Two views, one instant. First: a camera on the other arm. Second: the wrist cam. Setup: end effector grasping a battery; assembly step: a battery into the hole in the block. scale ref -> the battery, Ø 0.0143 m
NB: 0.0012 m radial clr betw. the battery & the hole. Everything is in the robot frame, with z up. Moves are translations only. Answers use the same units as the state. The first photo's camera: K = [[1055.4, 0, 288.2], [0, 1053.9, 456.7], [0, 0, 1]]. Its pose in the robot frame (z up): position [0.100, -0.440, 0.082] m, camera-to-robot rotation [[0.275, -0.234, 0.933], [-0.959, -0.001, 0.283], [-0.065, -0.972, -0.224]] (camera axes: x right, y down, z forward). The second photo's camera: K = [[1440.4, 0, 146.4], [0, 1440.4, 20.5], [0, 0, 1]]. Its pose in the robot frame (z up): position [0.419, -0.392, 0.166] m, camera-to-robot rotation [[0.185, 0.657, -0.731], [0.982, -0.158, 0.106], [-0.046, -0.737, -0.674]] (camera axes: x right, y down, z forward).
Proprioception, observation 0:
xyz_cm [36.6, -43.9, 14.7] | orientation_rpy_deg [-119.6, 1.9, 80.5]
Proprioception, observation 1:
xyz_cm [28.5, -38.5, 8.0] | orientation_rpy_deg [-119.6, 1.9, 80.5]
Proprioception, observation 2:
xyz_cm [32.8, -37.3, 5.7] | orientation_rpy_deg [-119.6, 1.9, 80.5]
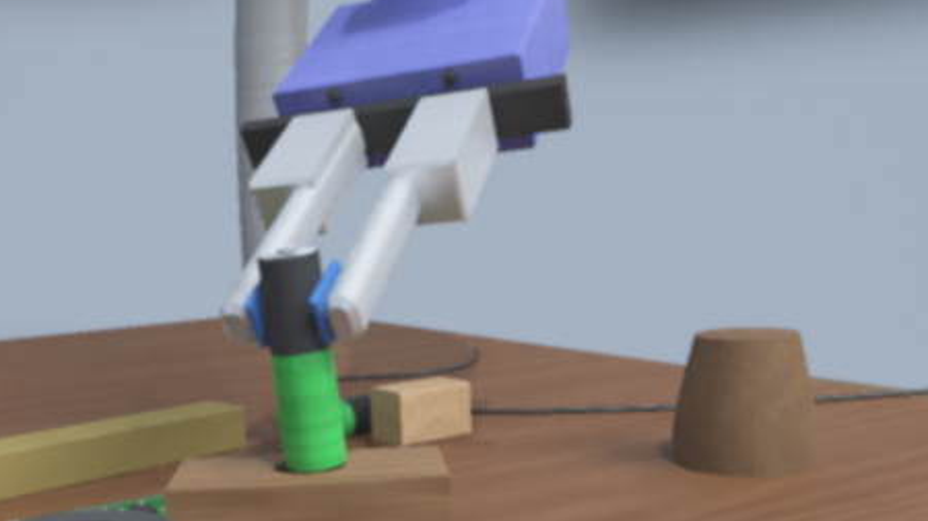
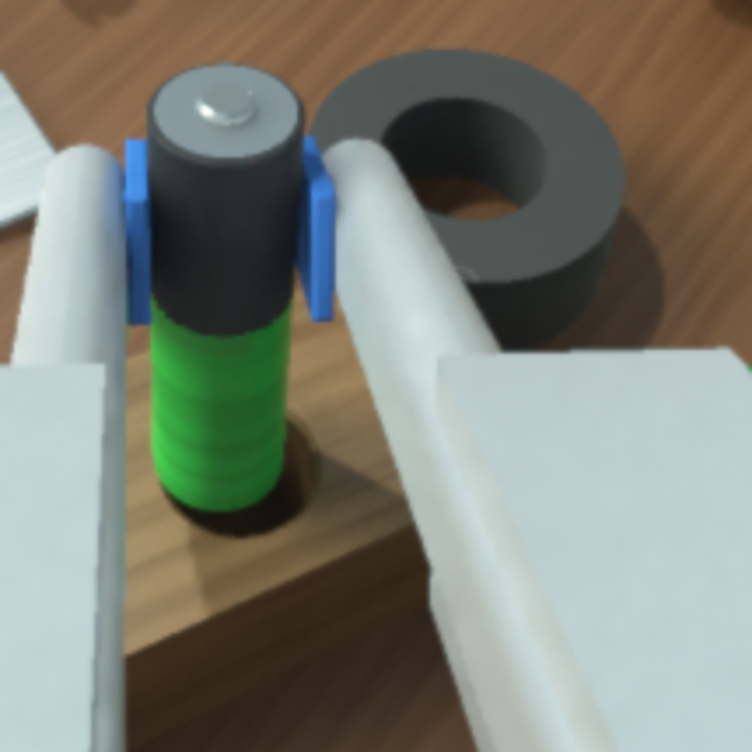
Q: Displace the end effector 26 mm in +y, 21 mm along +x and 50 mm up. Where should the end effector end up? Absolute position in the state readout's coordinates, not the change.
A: [34.9, -34.7, 10.7]

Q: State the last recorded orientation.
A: [-119.6, 1.9, 80.5]

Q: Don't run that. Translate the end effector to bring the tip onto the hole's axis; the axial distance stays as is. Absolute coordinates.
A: [32.9, -37.1, 5.7]
